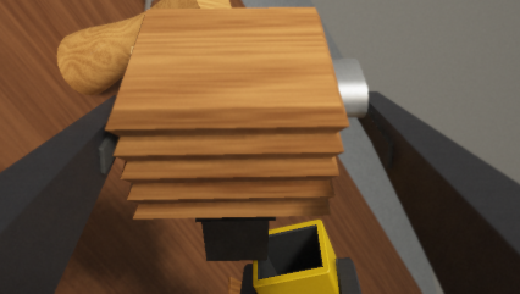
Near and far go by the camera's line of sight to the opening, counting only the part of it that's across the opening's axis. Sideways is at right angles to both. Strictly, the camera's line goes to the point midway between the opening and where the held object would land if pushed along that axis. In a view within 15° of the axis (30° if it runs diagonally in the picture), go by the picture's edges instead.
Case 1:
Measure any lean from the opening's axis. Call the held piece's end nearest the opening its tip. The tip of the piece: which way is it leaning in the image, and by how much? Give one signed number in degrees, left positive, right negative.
13°
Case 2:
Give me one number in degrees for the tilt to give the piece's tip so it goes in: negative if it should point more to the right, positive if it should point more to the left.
-13°
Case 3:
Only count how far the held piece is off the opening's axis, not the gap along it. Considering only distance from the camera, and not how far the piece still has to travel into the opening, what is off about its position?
It is too far from the camera
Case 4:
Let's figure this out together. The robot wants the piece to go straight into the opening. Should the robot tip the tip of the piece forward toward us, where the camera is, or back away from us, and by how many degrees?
Forward toward us, 16 degrees.
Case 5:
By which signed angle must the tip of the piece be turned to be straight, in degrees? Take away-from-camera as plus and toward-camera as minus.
-16°
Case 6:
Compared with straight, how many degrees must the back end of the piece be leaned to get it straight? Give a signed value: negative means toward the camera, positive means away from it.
+16°
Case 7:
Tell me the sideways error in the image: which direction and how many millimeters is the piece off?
Left, 15.3 mm
